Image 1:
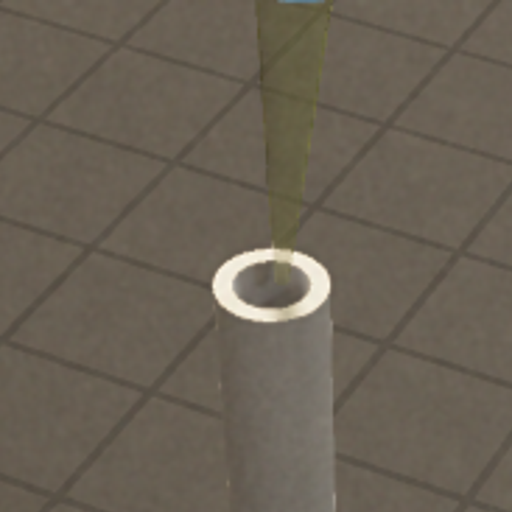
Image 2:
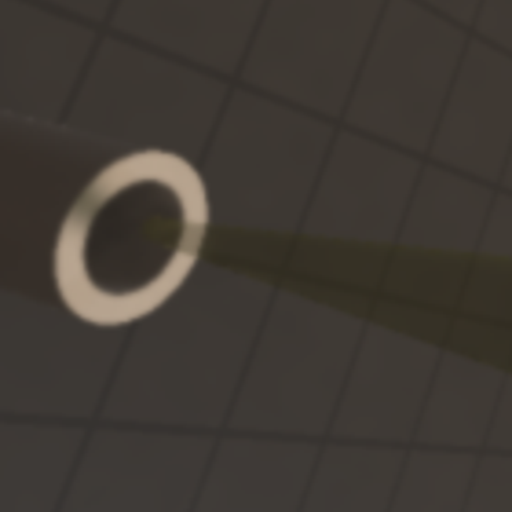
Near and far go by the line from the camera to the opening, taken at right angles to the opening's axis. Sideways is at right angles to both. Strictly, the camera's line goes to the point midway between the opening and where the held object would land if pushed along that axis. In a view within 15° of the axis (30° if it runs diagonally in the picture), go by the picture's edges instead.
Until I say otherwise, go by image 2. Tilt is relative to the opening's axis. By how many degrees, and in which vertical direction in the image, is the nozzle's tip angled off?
2.5° down

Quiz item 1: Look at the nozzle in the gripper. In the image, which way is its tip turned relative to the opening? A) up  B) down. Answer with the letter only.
B

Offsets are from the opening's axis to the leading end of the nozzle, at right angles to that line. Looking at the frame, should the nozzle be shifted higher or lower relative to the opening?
Lower

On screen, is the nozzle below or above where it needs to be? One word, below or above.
above

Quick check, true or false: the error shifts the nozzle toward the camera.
False

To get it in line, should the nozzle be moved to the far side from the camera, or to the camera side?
To the camera side, 0.9 mm.

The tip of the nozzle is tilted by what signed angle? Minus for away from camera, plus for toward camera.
+3.3°

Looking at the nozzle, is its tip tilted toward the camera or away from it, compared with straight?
toward
